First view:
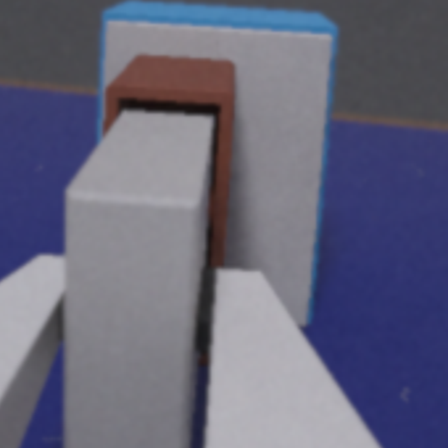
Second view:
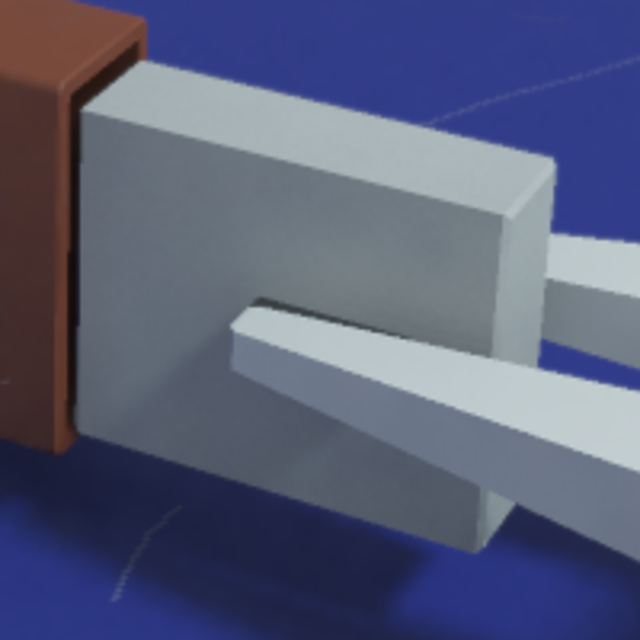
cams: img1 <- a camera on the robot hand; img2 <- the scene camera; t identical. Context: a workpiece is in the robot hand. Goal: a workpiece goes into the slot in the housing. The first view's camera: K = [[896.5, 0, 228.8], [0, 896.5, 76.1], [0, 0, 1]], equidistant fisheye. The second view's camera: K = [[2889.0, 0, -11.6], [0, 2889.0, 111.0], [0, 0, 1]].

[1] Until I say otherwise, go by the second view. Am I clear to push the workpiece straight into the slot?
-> Yes. It's lined up and straight, so slide it straight in.

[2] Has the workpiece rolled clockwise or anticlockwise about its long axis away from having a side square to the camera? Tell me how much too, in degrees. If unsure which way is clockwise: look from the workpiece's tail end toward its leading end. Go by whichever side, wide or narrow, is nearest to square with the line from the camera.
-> 32 deg anticlockwise
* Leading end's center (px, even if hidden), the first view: (162, 237)
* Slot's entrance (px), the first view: (162, 232)
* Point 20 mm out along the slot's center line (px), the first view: (152, 271)
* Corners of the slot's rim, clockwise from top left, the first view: (117, 96), (221, 103), (205, 355), (109, 348)
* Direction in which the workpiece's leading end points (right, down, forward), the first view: [0.01, -0.13, 0.99]
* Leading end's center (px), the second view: (104, 247)
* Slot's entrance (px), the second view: (102, 239)
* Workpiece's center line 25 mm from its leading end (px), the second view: (289, 297)
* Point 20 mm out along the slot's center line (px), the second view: (250, 280)
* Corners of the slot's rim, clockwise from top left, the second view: (69, 94), (140, 38), (132, 370), (66, 436)
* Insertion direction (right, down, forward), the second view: [-0.87, -0.22, 0.45]
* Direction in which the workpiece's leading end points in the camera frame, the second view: [-0.87, -0.22, 0.45]
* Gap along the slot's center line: 0 mm
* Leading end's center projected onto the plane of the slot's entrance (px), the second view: (102, 246)
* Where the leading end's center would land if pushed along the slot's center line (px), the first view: (162, 237)

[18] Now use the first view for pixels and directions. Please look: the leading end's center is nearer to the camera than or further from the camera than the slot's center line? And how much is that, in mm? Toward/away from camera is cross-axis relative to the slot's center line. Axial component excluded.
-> 1 mm further
